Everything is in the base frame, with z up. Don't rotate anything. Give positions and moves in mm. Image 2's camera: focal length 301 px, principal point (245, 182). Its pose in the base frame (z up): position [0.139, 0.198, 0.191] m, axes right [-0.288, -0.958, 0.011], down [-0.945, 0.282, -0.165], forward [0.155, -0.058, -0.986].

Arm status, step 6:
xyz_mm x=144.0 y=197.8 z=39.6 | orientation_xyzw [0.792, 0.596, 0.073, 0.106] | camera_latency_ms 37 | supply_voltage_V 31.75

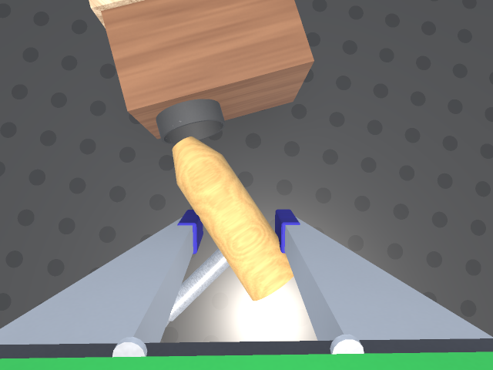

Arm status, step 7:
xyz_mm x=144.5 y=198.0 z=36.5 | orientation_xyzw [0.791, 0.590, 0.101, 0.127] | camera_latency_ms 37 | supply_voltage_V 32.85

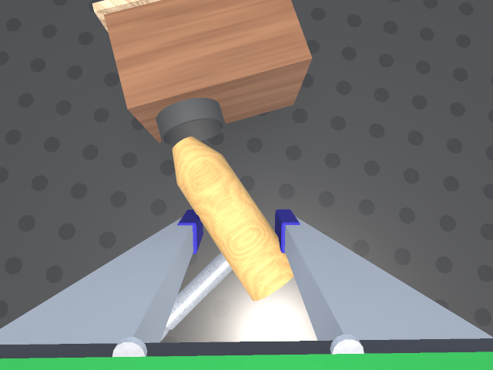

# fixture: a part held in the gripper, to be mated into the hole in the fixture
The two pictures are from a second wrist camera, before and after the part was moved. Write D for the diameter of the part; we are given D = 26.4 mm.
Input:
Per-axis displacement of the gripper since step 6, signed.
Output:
x=0.5 y=0.2 z=-3.1
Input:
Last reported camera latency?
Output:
37 ms
